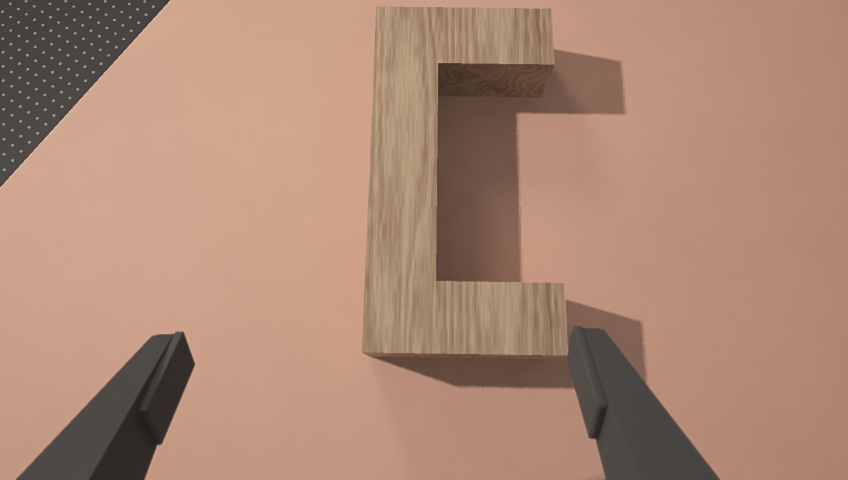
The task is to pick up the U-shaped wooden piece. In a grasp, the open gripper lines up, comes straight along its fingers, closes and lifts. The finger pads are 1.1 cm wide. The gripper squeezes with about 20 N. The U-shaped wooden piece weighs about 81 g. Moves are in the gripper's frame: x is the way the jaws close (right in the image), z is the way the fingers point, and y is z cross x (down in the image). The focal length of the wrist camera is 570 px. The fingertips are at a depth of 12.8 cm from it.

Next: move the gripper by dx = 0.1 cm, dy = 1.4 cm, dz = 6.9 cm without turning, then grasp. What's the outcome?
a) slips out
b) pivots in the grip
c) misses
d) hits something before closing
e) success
c

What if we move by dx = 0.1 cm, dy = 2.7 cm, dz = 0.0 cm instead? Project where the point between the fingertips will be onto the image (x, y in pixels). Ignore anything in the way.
[390, 419]

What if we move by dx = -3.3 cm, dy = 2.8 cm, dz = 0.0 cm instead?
[254, 423]

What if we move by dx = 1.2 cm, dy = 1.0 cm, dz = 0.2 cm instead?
[432, 366]
